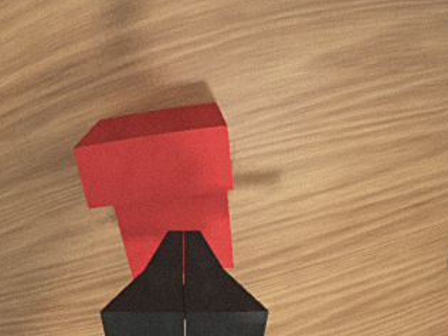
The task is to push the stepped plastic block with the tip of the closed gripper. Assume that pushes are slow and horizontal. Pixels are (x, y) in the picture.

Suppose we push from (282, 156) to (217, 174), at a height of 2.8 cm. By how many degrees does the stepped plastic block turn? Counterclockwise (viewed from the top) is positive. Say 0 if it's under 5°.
0
